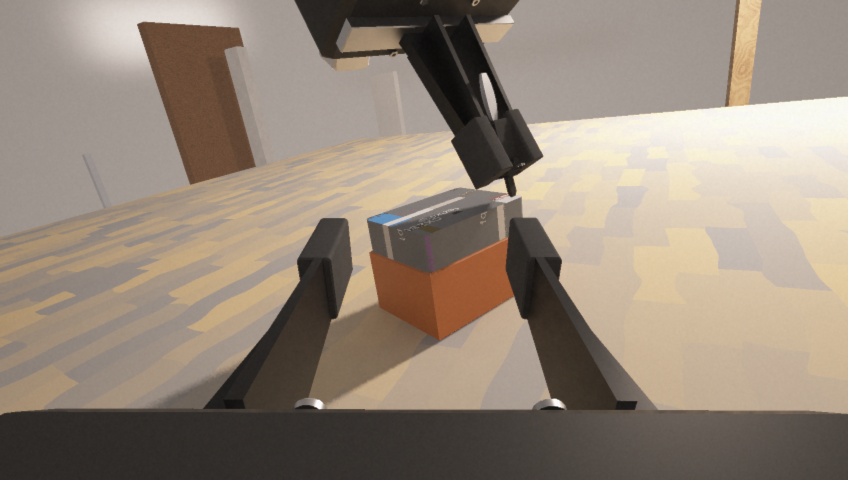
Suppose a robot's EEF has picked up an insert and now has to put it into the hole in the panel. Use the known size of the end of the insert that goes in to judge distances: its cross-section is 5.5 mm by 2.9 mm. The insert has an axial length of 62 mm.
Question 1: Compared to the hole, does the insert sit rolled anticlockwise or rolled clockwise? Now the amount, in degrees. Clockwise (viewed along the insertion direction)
Can't tell exactly from this view: somewhere between 2° anticlockwise and 45° anticlockwise. I'd look again from closer, or from another side.
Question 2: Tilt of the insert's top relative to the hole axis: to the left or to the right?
left
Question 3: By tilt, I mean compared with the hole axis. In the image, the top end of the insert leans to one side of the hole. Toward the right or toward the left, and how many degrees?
Toward the left, 9°
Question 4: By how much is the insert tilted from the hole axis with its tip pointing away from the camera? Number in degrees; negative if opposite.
-8
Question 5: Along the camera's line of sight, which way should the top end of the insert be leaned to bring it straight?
Toward the camera
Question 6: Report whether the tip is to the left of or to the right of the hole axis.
right
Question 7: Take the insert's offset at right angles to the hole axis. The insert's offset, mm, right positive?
29.0 mm
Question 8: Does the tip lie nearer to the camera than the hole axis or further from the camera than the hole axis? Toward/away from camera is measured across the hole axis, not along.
further
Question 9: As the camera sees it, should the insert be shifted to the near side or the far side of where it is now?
the near side
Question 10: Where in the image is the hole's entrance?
(456, 212)
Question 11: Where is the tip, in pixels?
(512, 196)
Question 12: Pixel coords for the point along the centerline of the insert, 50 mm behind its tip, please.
(488, 98)
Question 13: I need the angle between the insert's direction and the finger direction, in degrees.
19°
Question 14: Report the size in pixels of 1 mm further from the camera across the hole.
0.6
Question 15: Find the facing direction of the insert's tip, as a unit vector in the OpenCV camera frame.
[0.27, 0.95, 0.17]
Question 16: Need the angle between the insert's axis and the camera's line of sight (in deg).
83°
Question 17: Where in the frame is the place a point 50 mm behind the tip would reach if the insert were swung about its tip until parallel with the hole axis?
(506, 94)
